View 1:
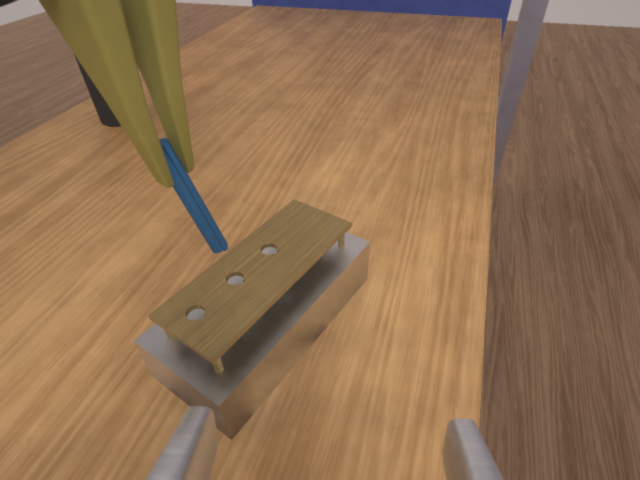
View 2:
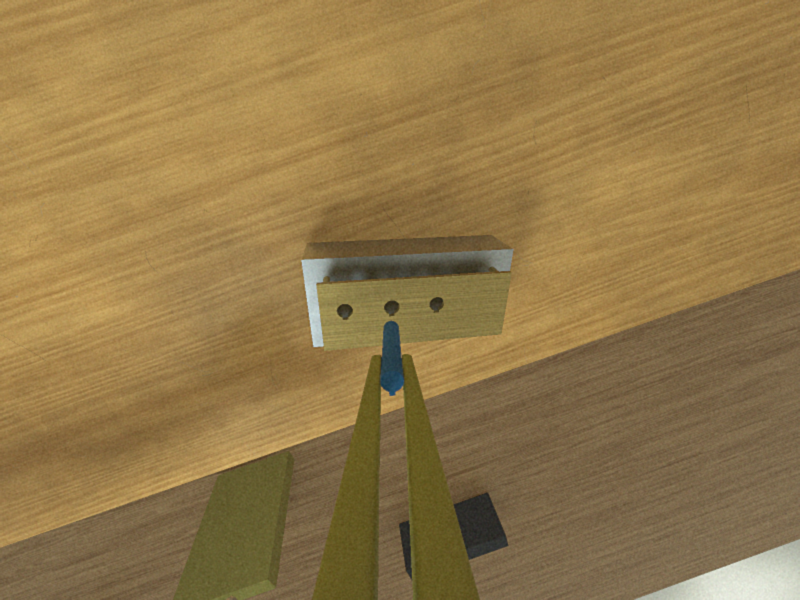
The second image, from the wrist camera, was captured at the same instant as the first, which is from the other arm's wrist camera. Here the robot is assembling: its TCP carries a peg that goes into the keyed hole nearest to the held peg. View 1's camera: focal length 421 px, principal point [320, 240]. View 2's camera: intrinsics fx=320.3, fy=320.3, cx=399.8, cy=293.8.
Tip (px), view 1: [219, 247]
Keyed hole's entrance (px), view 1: [234, 278]
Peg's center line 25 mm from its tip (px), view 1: [200, 214]
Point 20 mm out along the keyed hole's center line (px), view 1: [229, 255]
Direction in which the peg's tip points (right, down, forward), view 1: [0.29, 0.74, 0.61]
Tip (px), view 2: [391, 328]
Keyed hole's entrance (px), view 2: [391, 307]
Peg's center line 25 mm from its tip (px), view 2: [391, 342]
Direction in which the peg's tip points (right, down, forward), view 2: [-0.03, -0.22, 0.97]
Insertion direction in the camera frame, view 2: [-0.16, -0.43, 0.89]
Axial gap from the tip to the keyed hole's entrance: 0.0293 m
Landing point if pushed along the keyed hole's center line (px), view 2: [385, 306]
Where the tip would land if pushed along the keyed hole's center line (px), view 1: [228, 281]
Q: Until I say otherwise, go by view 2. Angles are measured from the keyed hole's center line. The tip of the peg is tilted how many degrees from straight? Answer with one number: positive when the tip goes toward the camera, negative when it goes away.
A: -15°
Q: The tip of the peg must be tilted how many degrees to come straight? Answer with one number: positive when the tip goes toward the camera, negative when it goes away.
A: +15°
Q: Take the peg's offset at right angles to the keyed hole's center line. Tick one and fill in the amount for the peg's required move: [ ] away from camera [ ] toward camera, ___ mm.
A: Away from camera, 2.1 mm
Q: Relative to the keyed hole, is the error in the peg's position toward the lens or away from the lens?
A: Toward the lens
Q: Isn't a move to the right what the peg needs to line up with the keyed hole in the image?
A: Yes
